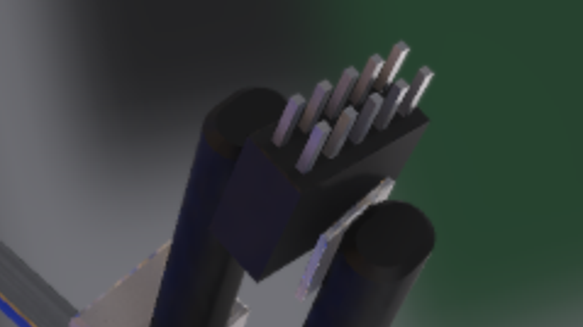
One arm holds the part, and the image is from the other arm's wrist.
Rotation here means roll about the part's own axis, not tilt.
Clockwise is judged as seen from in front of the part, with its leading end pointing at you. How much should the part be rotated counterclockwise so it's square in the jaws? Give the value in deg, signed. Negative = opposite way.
7.2
